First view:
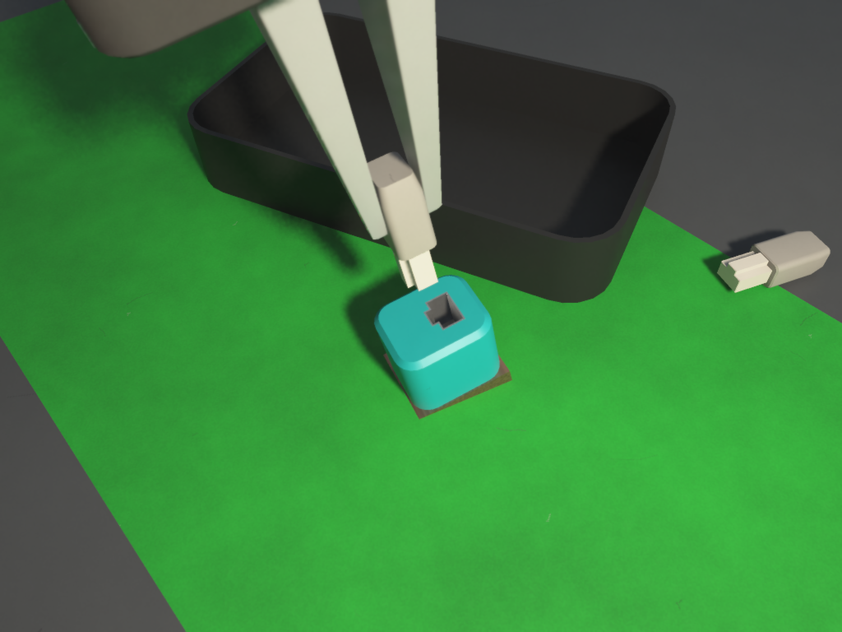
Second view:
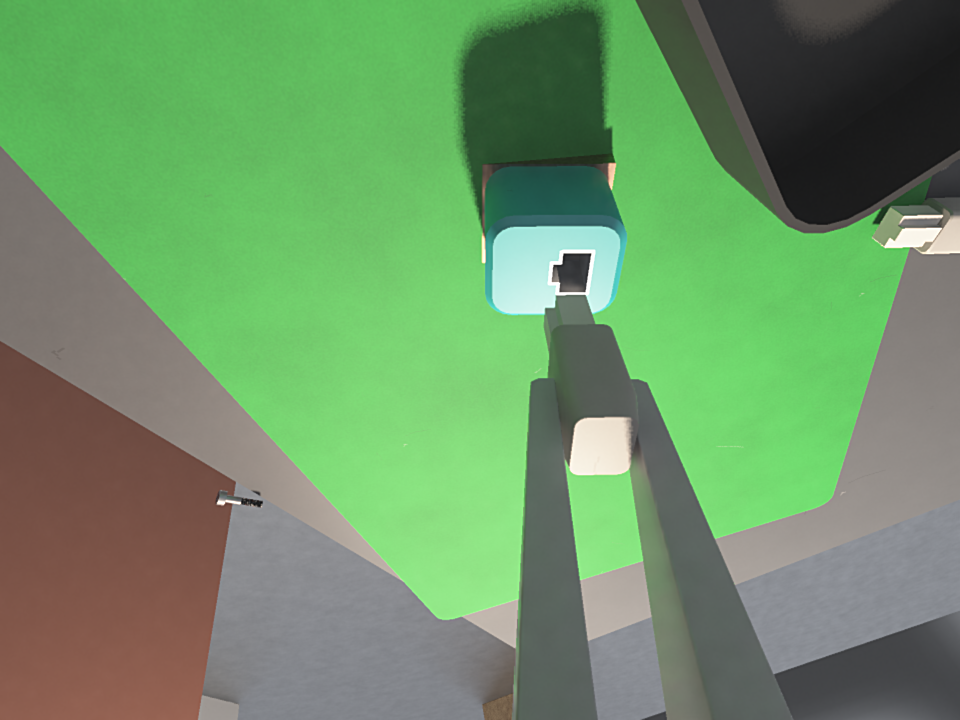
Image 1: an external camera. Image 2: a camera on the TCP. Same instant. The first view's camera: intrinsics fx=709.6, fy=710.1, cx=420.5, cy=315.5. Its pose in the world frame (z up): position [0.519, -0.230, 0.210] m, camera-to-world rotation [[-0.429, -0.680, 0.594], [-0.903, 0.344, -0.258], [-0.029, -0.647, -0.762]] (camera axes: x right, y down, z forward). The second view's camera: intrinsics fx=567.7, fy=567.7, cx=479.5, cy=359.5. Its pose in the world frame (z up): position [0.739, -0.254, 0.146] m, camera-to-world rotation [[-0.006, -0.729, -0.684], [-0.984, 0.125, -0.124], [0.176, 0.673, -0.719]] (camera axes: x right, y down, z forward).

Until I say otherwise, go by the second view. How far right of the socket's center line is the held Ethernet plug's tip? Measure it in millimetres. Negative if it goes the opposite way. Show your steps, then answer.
Tip at (568, 315), socket at (574, 273)
Gap along the axis ≈ 19.4 mm
Pushed straight in, it lands at (559, 267)
Its miss has a component of 13.6 px left
Scale that way ≈ 4.04 px/mm
Offset = 13.6 / 4.04 = 3.4 mm
Answer: -3.4
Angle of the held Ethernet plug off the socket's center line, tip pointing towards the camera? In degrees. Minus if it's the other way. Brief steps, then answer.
If it were straight, the held Ethernet plug would be seen about 40° from end-on
It's seen about 34° from end-on
Its rear end leans 40 - 34 = 6° towards the camera, so its tip points away from the camera
Answer: -6
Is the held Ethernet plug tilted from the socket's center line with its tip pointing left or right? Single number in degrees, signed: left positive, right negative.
3
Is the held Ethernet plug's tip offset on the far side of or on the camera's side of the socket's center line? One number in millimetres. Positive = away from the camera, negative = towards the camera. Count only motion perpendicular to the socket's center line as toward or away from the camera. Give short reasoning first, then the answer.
The second view: tip at (568, 315), socket at (574, 273)
The first view: tip at (420, 276), socket at (444, 310)
Let g be the gap along the axis, d the offset away from the second view's camera, and s the offset to the right in the second view
s ≈ -3.4 mm
In the second view it looks 9.0 mm out along the axis: 0.58 g + 0.81 d + 0.02 s = 9.0
In the first view it looks 12.3 mm out along the axis: 0.6 g - 0.7 d + 0.39 s = 12.3
Solving: g = 19.5 mm, d = -2.8 mm
Answer: -2.8
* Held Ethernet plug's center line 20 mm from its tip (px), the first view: (406, 227)
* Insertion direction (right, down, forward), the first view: [0.19, 0.58, 0.80]
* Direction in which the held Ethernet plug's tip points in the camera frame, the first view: [0.22, 0.66, 0.72]
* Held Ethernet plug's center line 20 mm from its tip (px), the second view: (582, 370)
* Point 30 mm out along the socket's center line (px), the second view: (591, 353)
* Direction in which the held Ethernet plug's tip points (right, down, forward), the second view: [-0.02, -0.60, 0.80]
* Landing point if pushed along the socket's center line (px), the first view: (432, 312)
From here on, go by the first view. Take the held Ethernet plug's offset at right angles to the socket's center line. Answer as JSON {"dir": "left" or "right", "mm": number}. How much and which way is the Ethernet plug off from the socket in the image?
{"dir": "left", "mm": 4.2}
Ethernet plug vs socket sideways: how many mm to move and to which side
4.2 mm, right
